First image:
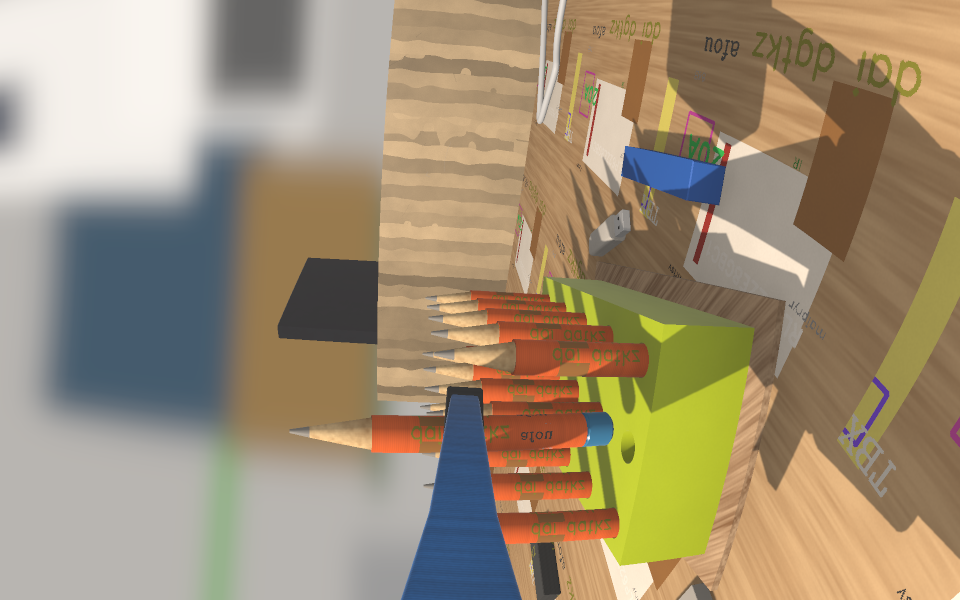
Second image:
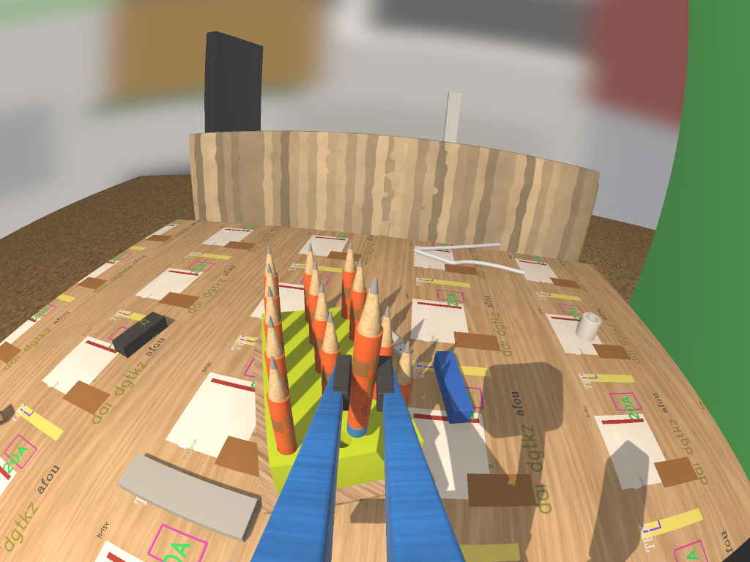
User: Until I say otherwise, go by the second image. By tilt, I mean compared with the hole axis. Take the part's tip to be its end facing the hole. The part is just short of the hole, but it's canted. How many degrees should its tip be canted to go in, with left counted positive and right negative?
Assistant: -2°

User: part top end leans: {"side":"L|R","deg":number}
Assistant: {"side":"R","deg":2}

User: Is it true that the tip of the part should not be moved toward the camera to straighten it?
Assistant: No

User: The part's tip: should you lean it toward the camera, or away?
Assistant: toward

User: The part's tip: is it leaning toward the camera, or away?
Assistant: away

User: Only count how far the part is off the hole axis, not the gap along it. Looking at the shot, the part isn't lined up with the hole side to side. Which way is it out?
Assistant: Right
